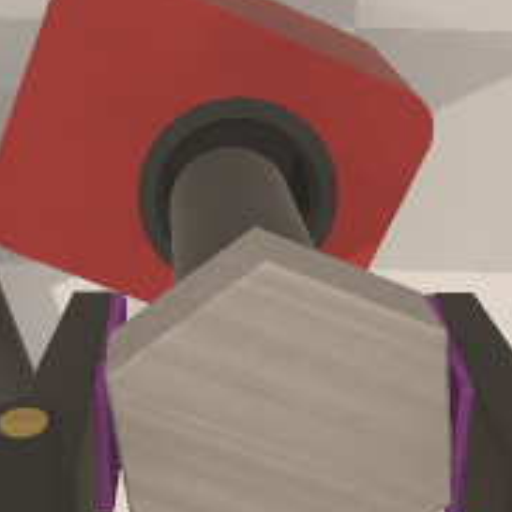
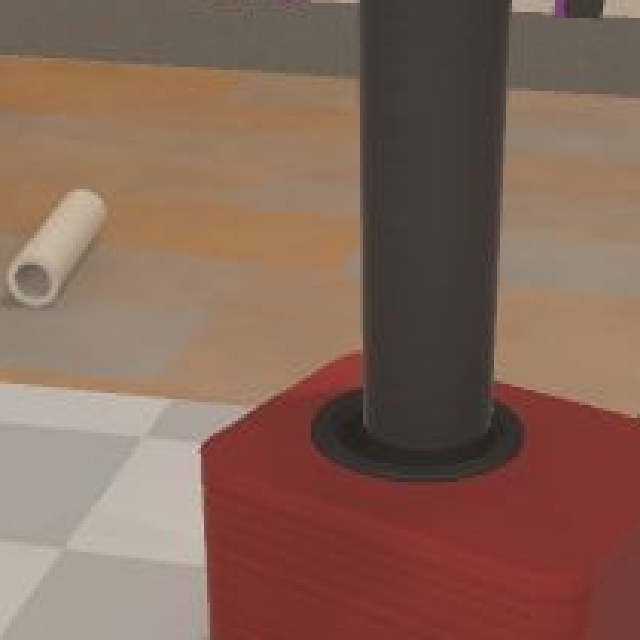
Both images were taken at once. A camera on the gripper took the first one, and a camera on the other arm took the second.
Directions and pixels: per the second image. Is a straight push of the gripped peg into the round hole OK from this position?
Yes. It's lined up and straight, so slide it straight in.
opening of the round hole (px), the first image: (238, 199)
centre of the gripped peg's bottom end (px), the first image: (230, 206)
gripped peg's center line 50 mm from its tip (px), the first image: (252, 300)
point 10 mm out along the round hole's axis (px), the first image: (240, 216)
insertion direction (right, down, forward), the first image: [-0.02, -0.41, 0.91]
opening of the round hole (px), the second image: (417, 425)
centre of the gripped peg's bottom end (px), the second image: (426, 418)
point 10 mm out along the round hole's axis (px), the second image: (419, 372)
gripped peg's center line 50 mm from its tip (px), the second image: (432, 126)
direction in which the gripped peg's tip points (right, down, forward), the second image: [0.04, 0.81, 0.58]
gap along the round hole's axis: 1.0 mm
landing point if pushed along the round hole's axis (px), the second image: (426, 423)
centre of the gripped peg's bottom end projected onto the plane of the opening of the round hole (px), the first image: (230, 205)
